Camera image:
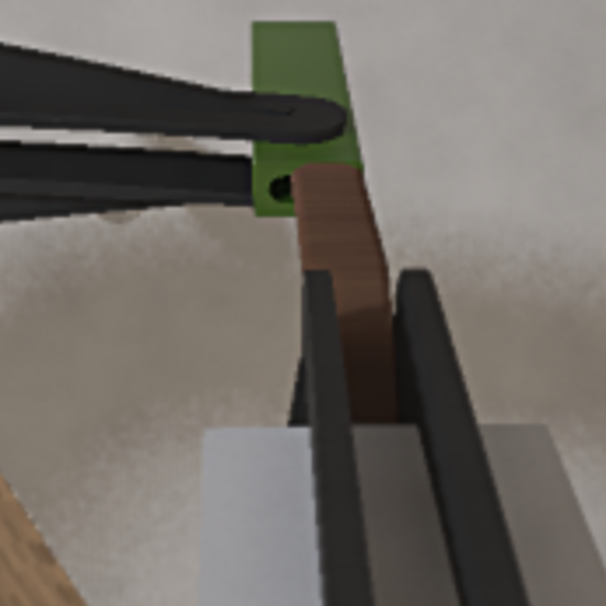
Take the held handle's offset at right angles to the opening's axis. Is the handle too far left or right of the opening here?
right

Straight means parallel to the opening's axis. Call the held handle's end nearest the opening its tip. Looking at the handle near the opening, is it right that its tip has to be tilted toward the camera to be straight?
Yes

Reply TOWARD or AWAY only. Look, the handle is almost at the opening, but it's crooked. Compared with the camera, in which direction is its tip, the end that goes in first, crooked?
AWAY

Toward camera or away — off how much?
3.6 mm toward the camera.

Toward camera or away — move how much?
3.6 mm away from the camera.

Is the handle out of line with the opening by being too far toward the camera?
Yes
